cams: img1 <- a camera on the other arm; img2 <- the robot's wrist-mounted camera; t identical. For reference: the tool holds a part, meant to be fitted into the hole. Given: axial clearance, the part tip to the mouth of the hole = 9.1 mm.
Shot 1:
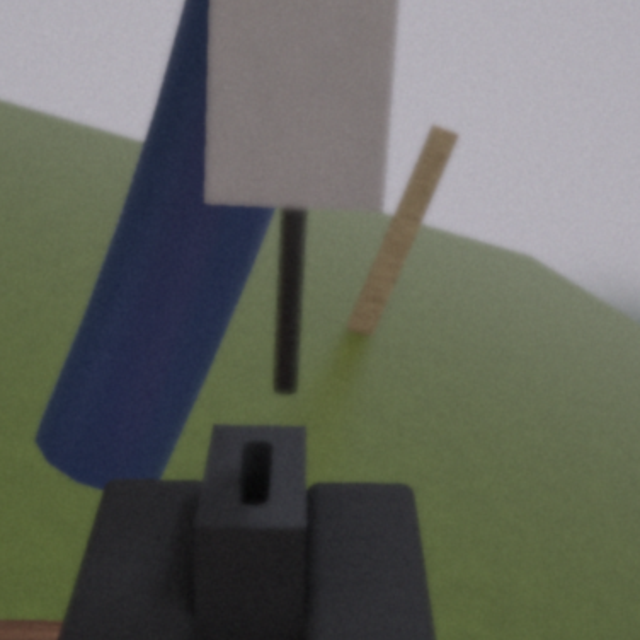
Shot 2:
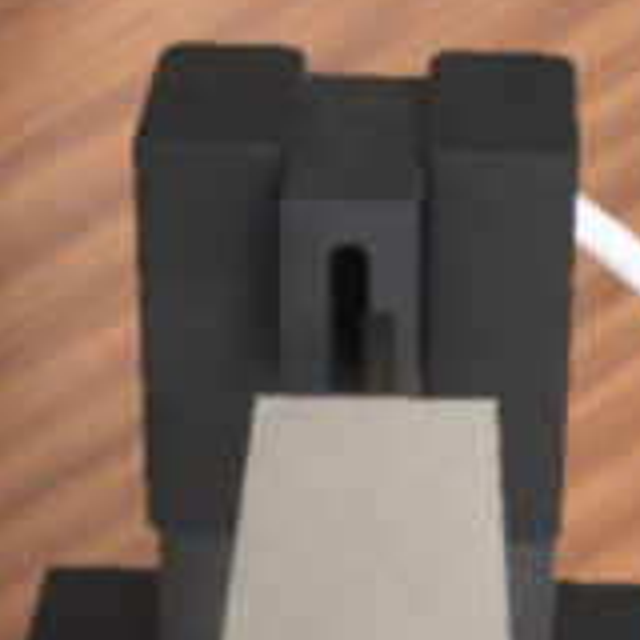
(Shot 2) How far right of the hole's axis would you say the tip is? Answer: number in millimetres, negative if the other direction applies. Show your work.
Tip at (379, 381), hole at (348, 319)
Gap along the axis ≈ 9.1 mm
Pushed straight in, it lands at (386, 316)
Its miss has a component of 37.6 px right
Scale that way ≈ 15.89 px/mm
Offset = 37.6 / 15.89 = 2.4 mm
=> 2.4
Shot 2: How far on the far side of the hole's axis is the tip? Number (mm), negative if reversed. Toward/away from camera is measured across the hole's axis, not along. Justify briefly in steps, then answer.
Shot 2: tip at (379, 381), hole at (348, 319)
Shot 1: tip at (286, 369), hole at (255, 471)
Let g be the gap along the axis, d the offset away from shot 2's camera, and s the offset to the right in shot 2
s ≈ 2.4 mm
In shot 2 it looks 3.4 mm out along the axis: 0.43 g + 0.9 d - 0.02 s = 3.4
In shot 1 it looks 8.0 mm out along the axis: 0.86 g - 0.5 d - 0.07 s = 8.0
Solving: g = 9.2 mm, d = -0.6 mm
=> -0.6
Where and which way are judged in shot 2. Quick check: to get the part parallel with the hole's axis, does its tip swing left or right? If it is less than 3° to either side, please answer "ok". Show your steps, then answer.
Tip at (379, 381)
20 mm back along its center line: (372, 555)
If it were straight, that would be at (361, 556)
The difference has a component of 11.5 px right
At about 19.25 px/mm, that's 11.5 / 19.25 = 0.6 mm
Its rear end leans asin(0.6 / 20) = 2° that way, so its tip points left
=> ok
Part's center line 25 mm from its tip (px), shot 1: (301, 59)
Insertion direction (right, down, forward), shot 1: [-0.03, 0.96, 0.29]
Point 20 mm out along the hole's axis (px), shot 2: (326, 475)
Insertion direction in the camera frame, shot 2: [0.01, -0.36, 0.93]
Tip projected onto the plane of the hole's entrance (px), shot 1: (284, 469)
